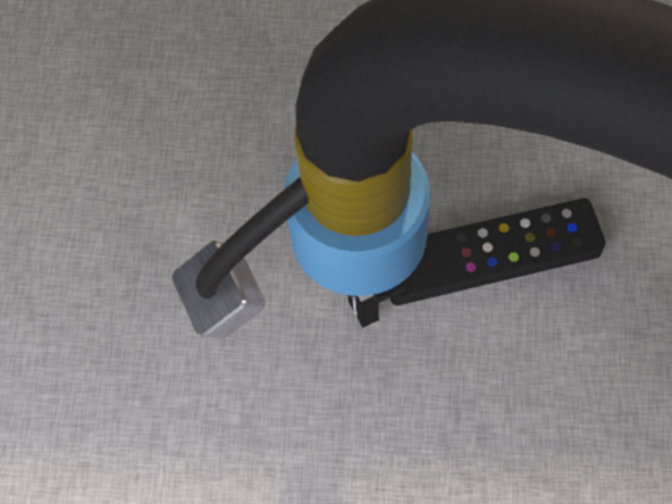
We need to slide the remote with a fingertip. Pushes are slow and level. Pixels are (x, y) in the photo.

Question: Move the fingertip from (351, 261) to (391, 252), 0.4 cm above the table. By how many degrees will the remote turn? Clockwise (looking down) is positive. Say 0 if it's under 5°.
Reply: 0
